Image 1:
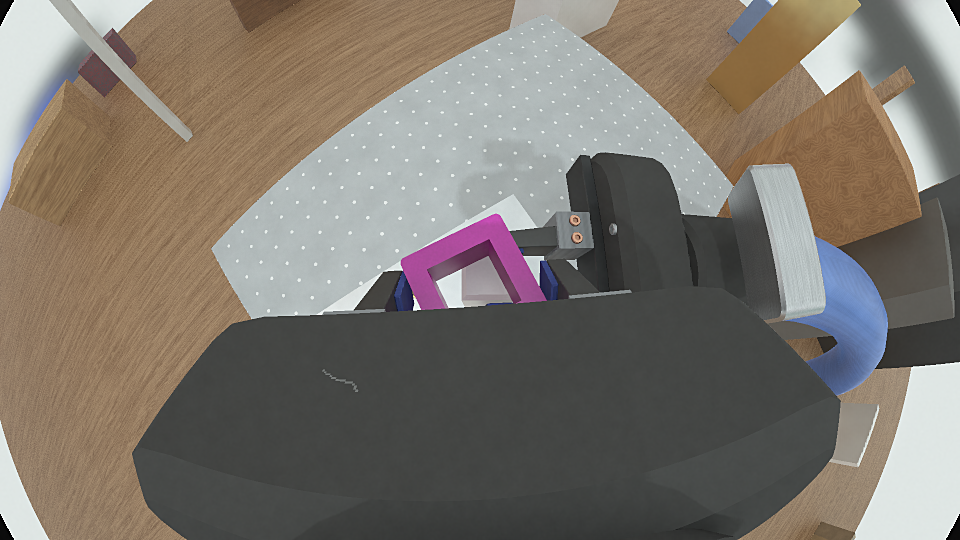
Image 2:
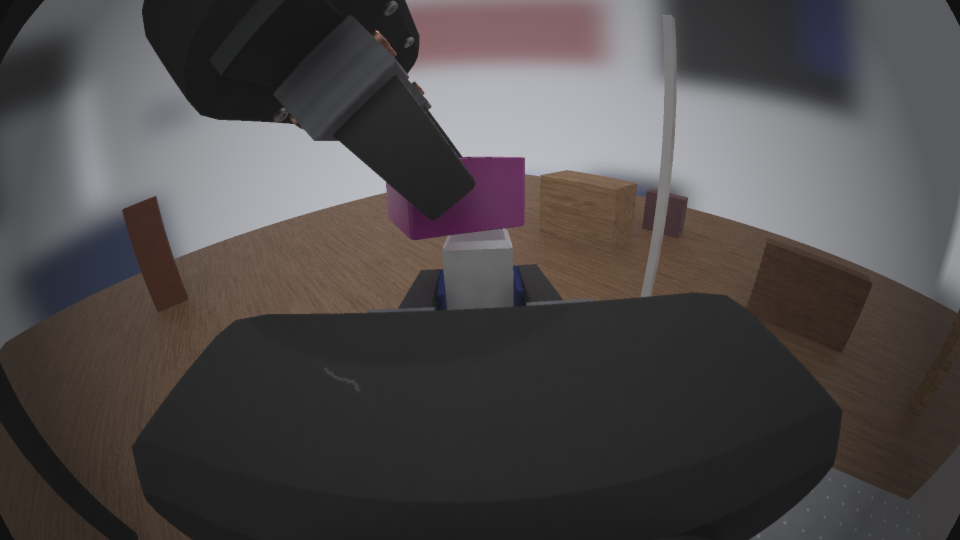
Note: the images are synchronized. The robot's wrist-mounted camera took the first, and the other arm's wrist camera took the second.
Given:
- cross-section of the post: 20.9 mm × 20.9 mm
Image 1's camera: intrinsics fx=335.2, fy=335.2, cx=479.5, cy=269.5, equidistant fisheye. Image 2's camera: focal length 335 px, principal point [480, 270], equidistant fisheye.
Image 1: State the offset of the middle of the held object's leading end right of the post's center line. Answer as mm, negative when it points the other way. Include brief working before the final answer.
Leading end at [475, 294], post at [488, 272]
Gap along the axis ≈ 3.3 mm
Pushed straight on, it lands at [475, 295]
Its miss has a component of 12.5 px left
Scale that way ≈ 2.6 px/mm
Offset = 12.5 / 2.6 = 4.8 mm
Final answer: -4.8
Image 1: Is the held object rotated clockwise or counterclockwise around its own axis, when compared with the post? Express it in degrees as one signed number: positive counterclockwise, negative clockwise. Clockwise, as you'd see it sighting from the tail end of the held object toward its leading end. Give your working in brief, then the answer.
Across its leading end, its midline runs from [431, 315] to [518, 273]
Matched to the post, that would run from [427, 295] to [523, 293]
So it's rolled about 26° counterclockwise
Final answer: 26
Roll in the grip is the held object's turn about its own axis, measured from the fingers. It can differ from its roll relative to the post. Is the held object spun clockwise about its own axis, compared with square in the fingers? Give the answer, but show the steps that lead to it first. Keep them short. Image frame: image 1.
Across its leading end, its midline runs from [431, 315] to [518, 273]
Square in the fingers, that would run from [427, 297] to [523, 290]
So it's rolled about 23° counterclockwise
Final answer: no
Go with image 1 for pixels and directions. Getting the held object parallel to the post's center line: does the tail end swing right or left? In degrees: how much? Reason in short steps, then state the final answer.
Leading end at [475, 294]
20 mm back along its center line: [473, 285]
If it were straight, that would be at [474, 286]
The difference has a component of 0.8 px left
At about 3.18 px/mm, that's 0.8 / 3.18 = 0.3 mm
Its tail end leans asin(0.3 / 20) = 1° that way, so its leading end points right
Final answer: right, 1°
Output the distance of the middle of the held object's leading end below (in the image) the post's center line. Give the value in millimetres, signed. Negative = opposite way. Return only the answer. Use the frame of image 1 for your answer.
8.8
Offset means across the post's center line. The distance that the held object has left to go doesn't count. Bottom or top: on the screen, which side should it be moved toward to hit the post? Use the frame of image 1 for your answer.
top
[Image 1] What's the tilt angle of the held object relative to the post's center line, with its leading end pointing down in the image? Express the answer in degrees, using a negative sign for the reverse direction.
1
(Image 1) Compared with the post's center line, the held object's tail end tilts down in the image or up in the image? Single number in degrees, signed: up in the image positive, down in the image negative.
1
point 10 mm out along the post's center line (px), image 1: [488, 267]
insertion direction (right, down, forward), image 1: [0.00, 0.19, 0.98]
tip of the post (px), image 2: [477, 233]
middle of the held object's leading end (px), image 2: [450, 221]
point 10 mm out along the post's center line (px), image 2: [476, 203]
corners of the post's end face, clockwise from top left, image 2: [453, 228], [502, 226], [505, 239], [448, 242]
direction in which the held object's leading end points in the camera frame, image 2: [0.02, 0.94, 0.34]
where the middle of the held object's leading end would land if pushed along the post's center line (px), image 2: [451, 231]
